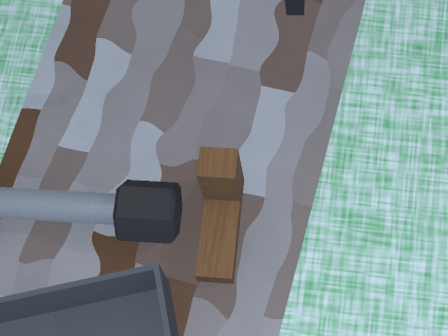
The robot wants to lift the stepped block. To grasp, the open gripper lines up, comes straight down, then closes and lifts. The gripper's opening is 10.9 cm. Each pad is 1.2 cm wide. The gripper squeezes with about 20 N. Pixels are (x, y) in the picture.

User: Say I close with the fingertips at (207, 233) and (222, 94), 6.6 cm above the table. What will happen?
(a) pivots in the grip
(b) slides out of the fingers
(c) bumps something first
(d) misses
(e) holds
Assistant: e
